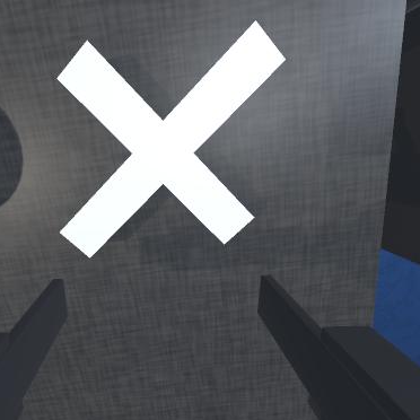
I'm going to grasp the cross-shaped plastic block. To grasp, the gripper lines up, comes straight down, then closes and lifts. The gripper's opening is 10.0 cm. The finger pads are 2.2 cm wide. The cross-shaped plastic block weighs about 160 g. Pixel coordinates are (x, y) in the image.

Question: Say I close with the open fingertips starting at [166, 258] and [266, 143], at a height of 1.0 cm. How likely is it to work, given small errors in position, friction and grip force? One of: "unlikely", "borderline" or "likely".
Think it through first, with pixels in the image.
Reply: Way in: clear.
The fingers overlap it by 1.7 cm from their tips.
Width at the pads: 2.6 cm
Once gripped, the pads press on it head-on.
Weight: about 160 g
Center of mass: [162, 153], 4.8 cm horizontally from the middle of where it's gripped
The pads can hold that.
Answer: likely
